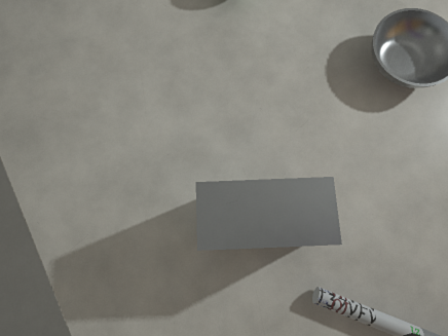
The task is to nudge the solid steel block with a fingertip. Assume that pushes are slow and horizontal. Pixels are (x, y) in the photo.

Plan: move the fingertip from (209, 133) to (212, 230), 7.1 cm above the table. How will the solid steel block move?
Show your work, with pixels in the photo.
In the photo, it goes mostly down.
The center of mass is at (259, 216). Projected to the push's height, it's at (264, 213).
The push's line passes left of the center of mass.
Pushing down, left of the center of mass, turns it counterclockwise.
Answer: It slides, and turns counterclockwise by about 30° (seen from above).
